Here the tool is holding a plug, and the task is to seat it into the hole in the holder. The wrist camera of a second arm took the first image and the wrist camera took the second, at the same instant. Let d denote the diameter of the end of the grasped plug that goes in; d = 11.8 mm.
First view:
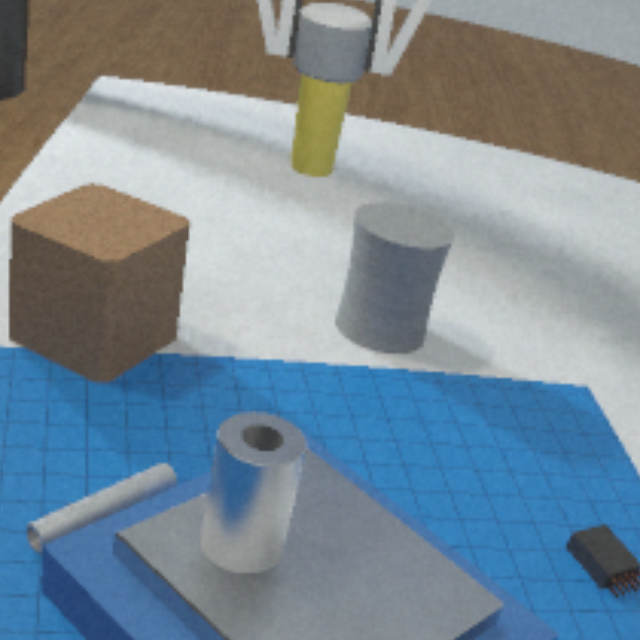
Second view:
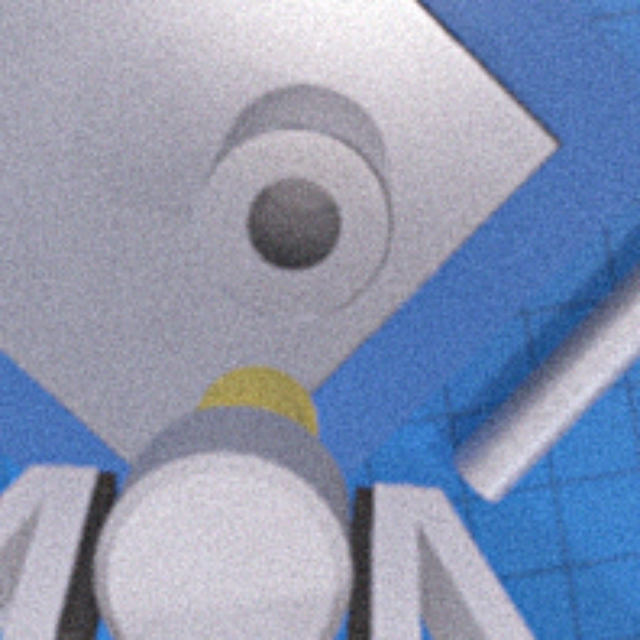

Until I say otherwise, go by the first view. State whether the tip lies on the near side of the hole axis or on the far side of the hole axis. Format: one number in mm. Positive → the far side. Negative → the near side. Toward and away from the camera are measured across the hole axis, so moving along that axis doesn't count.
-0.2
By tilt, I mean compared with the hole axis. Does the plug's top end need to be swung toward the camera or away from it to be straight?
The top end needs to be swung away from the camera.
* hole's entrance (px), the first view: [262, 437]
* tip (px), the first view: [311, 167]
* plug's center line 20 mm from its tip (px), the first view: [323, 93]
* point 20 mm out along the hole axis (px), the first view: [273, 380]
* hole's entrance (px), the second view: [293, 224]
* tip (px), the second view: [256, 425]
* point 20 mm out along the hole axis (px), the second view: [287, 259]
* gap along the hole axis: 83.8 mm
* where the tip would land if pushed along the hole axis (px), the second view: [295, 223]
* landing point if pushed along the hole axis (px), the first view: [262, 437]
